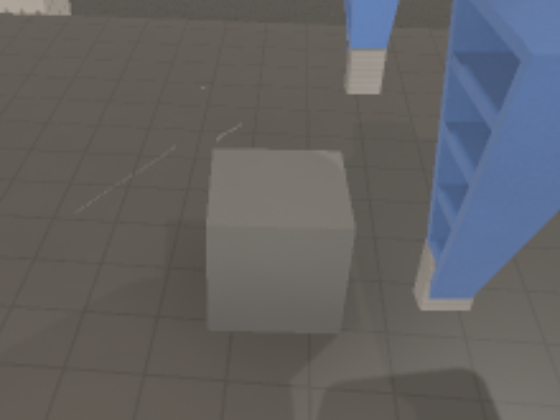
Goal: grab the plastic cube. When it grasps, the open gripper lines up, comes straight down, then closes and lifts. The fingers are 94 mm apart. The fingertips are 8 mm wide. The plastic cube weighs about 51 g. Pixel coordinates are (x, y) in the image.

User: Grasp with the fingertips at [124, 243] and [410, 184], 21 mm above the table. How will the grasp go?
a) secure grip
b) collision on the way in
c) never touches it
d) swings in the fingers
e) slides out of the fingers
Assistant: a
